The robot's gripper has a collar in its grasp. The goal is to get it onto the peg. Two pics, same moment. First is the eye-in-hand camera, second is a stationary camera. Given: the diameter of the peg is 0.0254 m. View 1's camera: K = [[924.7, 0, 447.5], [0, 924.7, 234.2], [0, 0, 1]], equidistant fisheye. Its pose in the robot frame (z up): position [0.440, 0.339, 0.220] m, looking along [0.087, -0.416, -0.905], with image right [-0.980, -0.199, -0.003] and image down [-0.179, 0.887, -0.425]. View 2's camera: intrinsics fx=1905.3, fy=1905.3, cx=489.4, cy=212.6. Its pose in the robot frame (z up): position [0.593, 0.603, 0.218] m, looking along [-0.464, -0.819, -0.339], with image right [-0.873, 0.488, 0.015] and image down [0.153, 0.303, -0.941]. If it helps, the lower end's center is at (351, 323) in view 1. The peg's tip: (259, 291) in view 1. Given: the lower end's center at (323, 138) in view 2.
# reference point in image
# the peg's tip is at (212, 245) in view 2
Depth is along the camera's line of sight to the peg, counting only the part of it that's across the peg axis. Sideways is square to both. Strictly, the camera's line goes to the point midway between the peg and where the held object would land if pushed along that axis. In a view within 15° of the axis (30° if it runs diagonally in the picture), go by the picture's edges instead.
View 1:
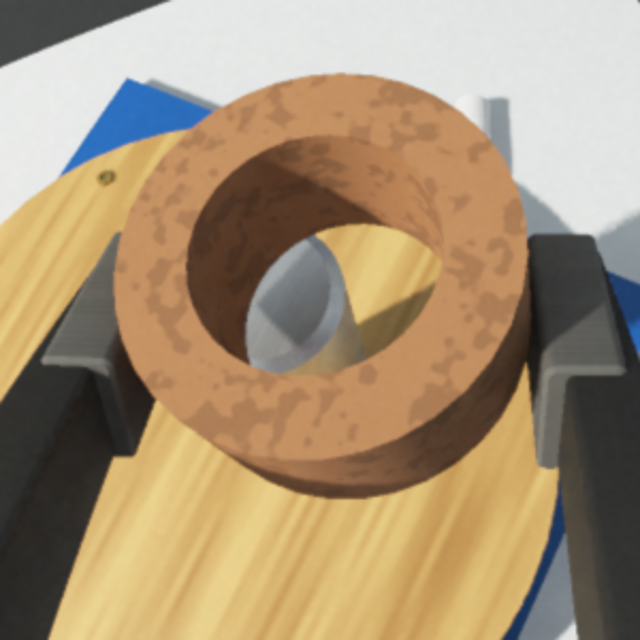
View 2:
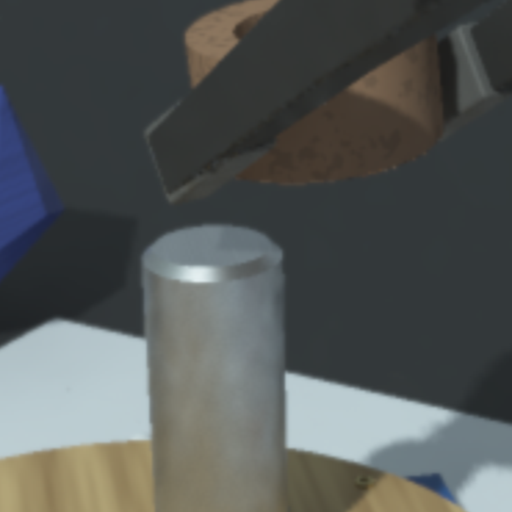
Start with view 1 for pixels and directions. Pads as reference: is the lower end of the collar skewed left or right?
right
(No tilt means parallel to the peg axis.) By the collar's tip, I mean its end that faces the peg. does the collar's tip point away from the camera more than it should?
no
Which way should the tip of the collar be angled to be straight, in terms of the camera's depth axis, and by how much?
Away from the camera, 3°
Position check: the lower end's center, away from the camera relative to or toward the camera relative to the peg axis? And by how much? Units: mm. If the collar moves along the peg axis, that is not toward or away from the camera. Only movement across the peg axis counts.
toward, 18 mm
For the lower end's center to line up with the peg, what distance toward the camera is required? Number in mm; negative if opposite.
-18
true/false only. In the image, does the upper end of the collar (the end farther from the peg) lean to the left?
true
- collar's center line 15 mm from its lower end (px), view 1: (324, 274)
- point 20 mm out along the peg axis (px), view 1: (230, 234)
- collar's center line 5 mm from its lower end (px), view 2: (320, 112)
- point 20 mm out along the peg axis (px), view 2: (208, 141)
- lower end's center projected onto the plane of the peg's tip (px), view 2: (324, 244)
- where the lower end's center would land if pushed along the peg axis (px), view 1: (366, 371)
